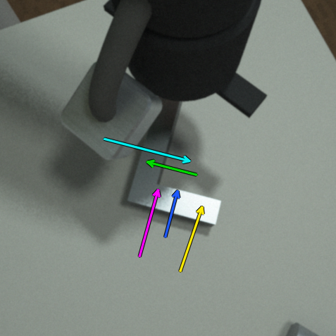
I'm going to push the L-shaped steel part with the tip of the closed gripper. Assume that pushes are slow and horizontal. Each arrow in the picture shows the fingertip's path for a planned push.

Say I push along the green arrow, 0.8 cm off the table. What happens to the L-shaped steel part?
It slides along with almost no turn.
